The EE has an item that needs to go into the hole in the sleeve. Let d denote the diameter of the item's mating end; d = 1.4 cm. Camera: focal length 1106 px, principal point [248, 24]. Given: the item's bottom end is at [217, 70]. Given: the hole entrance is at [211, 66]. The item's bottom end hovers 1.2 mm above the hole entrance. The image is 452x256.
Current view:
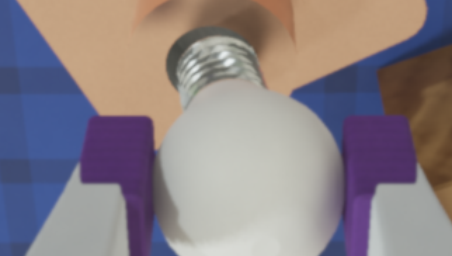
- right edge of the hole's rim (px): [257, 68]
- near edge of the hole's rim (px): [213, 26]
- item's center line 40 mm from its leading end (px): [260, 229]
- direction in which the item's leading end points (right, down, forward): [-0.17, -0.49, 0.86]
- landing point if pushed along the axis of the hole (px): [217, 66]
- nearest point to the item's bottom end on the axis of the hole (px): [211, 70]
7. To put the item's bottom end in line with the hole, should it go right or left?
left
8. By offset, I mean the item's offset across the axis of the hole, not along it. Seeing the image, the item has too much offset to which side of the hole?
The right
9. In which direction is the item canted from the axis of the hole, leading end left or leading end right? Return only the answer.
left
